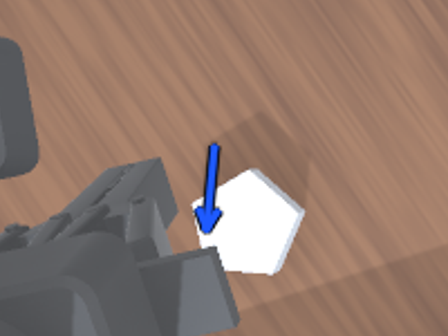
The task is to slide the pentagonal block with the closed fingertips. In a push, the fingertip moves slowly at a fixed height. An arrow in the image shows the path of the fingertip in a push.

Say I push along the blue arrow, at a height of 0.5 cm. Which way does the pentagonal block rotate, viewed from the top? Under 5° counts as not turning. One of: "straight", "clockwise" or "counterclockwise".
counterclockwise
